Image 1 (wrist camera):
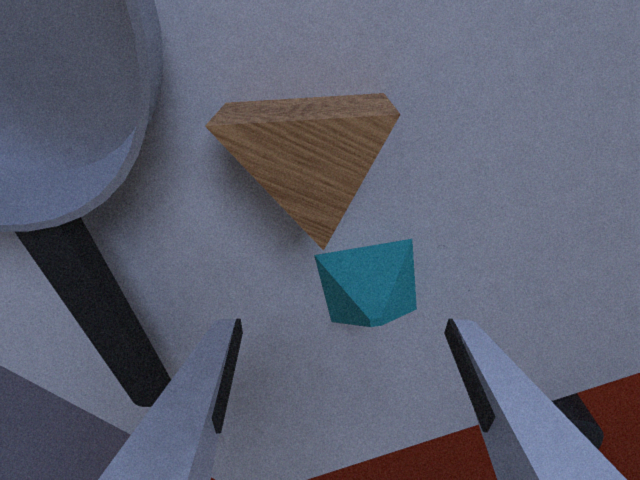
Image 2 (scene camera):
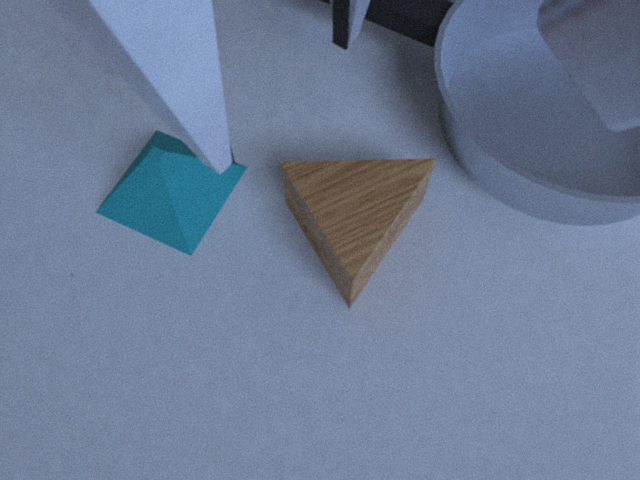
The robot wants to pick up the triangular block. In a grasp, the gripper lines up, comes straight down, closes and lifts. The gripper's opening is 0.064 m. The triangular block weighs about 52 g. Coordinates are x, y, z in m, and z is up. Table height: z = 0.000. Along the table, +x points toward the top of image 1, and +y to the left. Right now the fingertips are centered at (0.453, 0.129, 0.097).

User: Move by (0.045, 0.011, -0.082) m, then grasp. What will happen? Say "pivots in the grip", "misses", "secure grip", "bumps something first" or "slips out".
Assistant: bumps something first

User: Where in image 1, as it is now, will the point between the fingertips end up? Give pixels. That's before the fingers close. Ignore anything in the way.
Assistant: (310, 111)

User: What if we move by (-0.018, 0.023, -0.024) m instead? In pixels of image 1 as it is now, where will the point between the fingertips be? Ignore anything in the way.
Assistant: (280, 312)

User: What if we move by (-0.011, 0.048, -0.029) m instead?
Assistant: (217, 290)

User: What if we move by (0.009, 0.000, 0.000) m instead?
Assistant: (345, 304)

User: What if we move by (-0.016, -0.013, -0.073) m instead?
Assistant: (359, 238)

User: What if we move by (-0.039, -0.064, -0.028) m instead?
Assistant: (481, 336)

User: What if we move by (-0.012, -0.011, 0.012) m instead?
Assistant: (381, 382)

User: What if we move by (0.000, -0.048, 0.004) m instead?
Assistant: (503, 335)
